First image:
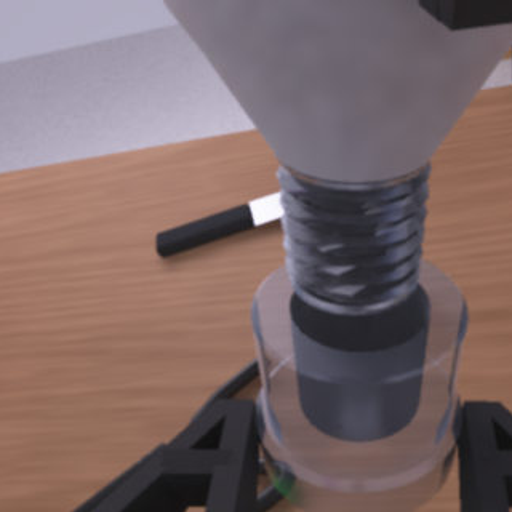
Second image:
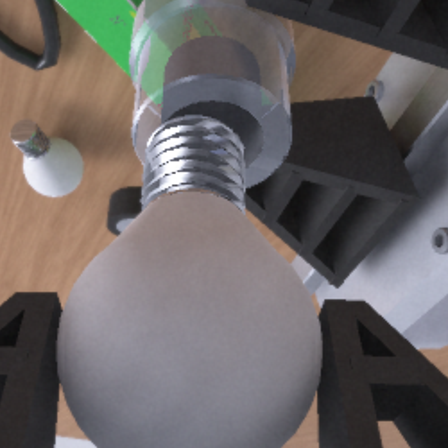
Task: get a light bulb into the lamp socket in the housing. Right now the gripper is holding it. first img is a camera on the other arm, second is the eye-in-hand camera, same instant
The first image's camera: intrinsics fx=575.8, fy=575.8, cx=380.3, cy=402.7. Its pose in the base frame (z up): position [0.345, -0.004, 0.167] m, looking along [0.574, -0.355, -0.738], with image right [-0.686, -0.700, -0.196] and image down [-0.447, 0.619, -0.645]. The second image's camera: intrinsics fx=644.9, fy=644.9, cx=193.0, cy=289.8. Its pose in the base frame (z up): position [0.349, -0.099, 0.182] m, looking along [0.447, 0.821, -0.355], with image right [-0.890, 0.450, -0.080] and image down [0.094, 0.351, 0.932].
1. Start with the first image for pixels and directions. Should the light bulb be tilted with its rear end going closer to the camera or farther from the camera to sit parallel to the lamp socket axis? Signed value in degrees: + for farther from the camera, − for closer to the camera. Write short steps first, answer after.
Leading end at [354, 276]
20 mm back along its center line: [353, 66]
If it were straight, that would be at [353, 66]
The difference has a component of 0.0 px closer to the camera
At about 4.53 px/mm, that's 0.0 / 4.53 = 0.0 mm
Its rear end leans asin(0.0 / 20) = 0° that way
So: 0
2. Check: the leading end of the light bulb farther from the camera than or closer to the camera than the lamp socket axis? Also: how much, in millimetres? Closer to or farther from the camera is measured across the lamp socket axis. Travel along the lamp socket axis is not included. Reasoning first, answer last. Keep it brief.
The first image: leading end at [354, 276], lamp socket at [360, 304]
The second image: leading end at [194, 150], lamp socket at [211, 142]
Let g be the gap along the axis, d the offset away from the first image's camera, and s the offset to the right in the first image
s ≈ -0.7 mm
In the first image it looks 2.8 mm out along the axis: 0.78 g + 0.62 d = 2.8
In the second image it looks -2.4 mm across the axis (right is positive): -0.95 d + 0.31 s = -2.4
Solving: g = 1.8 mm, d = 2.3 mm
So: farther, 2.3 mm
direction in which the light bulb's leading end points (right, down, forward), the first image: [-0.03, 0.67, 0.75]
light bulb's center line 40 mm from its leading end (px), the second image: [187, 420]
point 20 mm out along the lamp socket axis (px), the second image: [211, 255]
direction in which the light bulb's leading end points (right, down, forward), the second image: [0.02, -0.83, 0.55]
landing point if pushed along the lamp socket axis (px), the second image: [194, 141]
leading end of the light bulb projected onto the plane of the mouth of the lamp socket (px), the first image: [354, 290]
